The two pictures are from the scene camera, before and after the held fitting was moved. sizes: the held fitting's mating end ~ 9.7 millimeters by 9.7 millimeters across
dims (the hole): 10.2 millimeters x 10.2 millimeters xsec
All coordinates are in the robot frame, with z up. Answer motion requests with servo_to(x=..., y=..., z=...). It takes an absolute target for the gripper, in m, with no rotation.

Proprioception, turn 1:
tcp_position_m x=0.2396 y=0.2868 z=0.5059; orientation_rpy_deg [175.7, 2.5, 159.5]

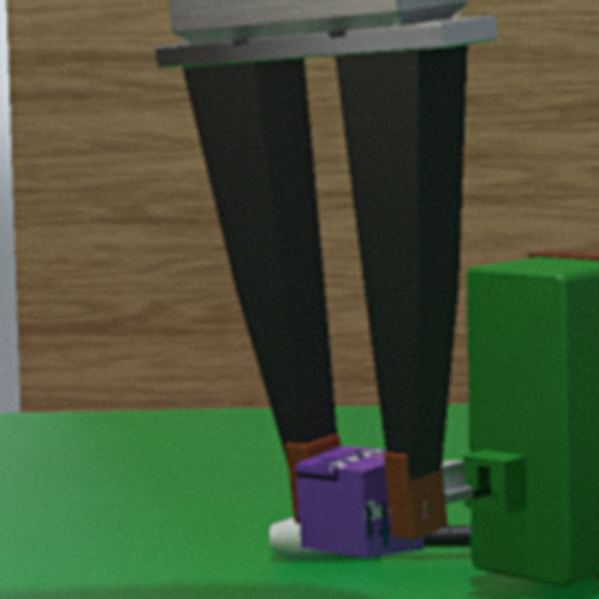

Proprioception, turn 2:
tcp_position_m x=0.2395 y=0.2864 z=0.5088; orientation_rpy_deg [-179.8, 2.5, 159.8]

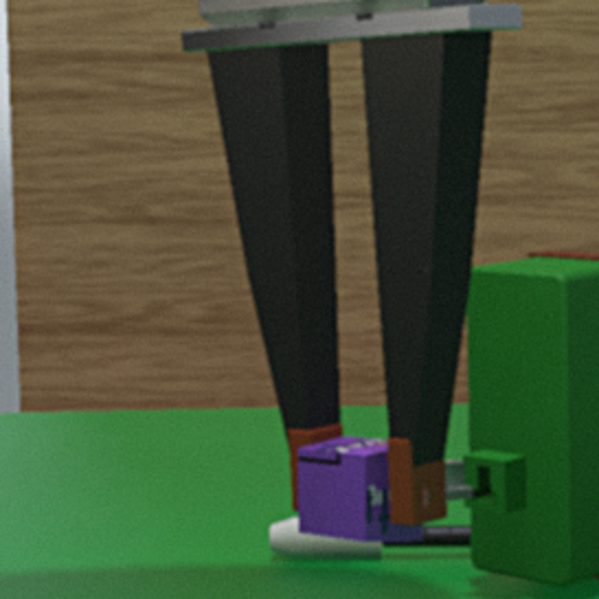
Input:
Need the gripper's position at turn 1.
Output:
x=0.2396 y=0.2868 z=0.5059
